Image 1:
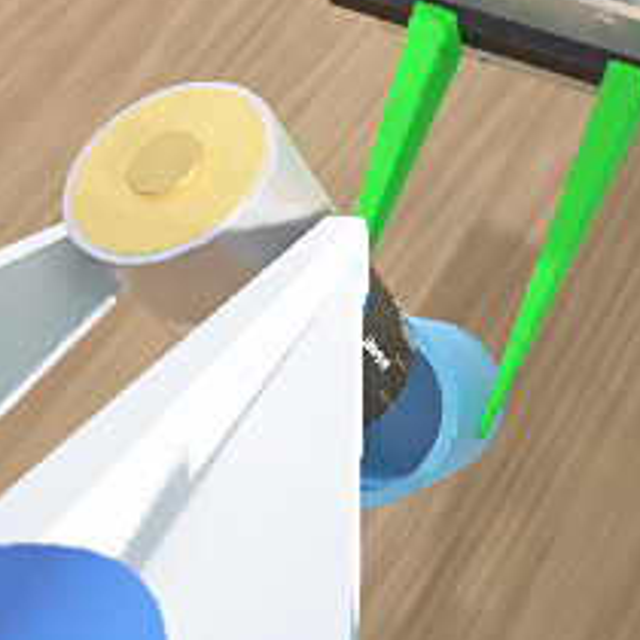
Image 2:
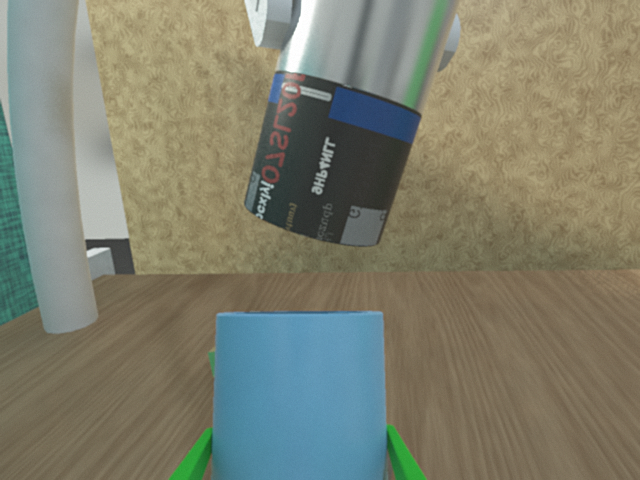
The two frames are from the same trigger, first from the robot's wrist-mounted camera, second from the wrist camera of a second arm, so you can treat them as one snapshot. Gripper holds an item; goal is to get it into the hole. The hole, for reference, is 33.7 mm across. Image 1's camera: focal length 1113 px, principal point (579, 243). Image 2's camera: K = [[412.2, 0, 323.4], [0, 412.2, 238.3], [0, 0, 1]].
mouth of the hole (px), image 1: (362, 408)
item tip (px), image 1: (331, 363)
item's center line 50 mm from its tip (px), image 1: (204, 210)
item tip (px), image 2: (312, 221)
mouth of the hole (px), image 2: (300, 312)
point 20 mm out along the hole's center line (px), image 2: (300, 232)
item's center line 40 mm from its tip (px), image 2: (363, 43)
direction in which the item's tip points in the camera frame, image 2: [-0.28, 0.93, 0.25]
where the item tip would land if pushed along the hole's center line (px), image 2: (313, 313)
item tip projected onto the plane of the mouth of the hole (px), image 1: (362, 363)
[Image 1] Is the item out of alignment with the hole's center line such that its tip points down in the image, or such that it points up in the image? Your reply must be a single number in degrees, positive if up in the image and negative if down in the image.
-28
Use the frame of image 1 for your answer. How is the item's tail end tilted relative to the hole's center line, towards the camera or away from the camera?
away
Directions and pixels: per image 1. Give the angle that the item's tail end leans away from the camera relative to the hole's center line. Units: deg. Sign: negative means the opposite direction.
6
